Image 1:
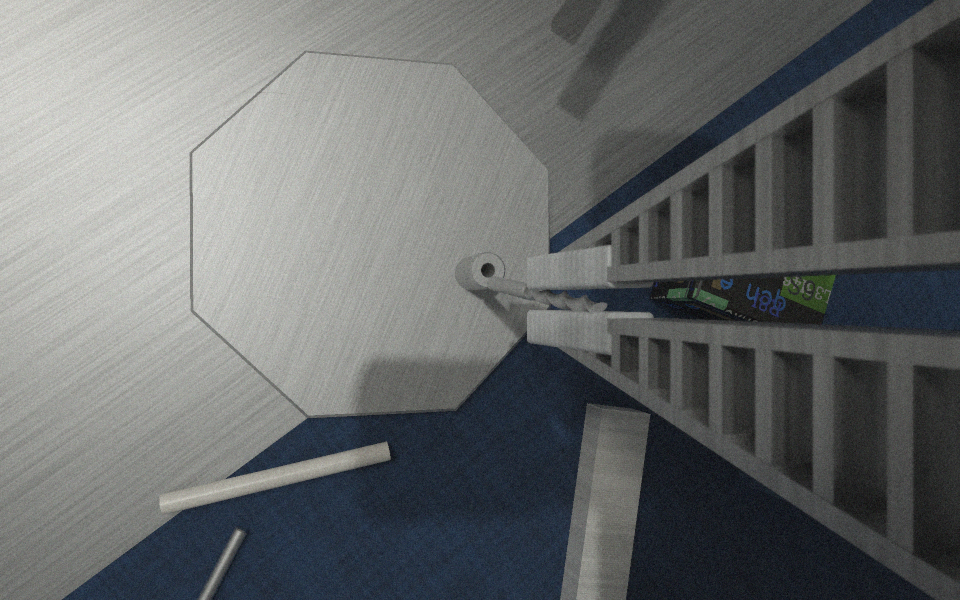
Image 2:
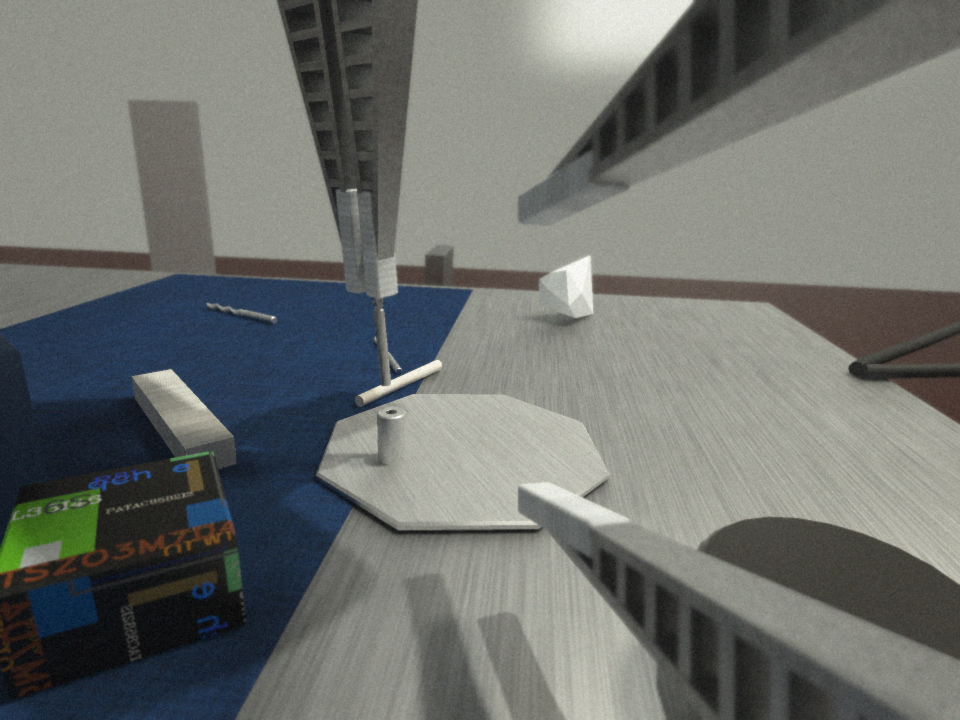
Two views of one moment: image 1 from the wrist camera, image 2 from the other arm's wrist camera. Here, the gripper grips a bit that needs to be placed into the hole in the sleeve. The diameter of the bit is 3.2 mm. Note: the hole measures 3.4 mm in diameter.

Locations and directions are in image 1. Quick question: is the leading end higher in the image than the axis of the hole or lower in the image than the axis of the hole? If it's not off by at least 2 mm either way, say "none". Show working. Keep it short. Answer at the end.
Leading end at [493, 283], hole at [488, 270]
Gap along the axis ≈ 7.6 mm
Pushed straight in, it lands at [484, 284]
Its miss has a component of 13.4 px toward the bottom of the picture
Scale that way ≈ 4.19 px/mm
Offset = 13.4 / 4.19 = 3.2 mm
So: lower

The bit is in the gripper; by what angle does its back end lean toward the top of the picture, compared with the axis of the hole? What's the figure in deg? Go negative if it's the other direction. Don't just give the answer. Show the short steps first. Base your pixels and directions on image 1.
Leading end at [493, 283]
50 mm back along its center line: [587, 305]
If it were straight, that would be at [583, 272]
The difference has a component of 33.0 px toward the bottom of the picture
At about 6.39 px/mm, that's 33.0 / 6.39 = 5.2 mm
Its back end leans asin(5.2 / 50) = 6° that way, so its leading end points toward the top of the picture
So: -6

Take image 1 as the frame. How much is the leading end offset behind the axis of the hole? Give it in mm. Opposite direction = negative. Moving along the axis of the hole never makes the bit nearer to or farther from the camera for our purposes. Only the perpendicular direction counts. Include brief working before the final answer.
Image 1: leading end at [493, 283], hole at [488, 270]
Image 2: leading end at [386, 385], hole at [391, 411]
Let g be the gap along the axis, d the offset away from image 1's camera, and s the offset downward in image 1
s ≈ 3.2 mm
In image 1 it looks 0.6 mm out along the axis: 0.28 g + 0.96 d - 0.03 s = 0.6
In image 2 it looks 8.3 mm out along the axis: 0.91 g - 0.31 d + 0.27 s = 8.3
Solving: g = 7.7 mm, d = -1.5 mm
So: -1.5

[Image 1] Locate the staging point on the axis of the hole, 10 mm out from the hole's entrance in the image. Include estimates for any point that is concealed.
[500, 267]

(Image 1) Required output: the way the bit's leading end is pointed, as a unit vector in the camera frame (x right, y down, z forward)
[-0.28, -0.09, 0.96]

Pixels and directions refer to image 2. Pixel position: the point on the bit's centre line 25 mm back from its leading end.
[378, 306]

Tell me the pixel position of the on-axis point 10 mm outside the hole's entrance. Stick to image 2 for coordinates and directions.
[390, 381]

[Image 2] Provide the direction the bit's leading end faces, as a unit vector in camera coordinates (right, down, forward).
[0.06, 0.96, 0.26]

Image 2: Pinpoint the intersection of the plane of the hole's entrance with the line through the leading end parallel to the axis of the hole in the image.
[386, 407]
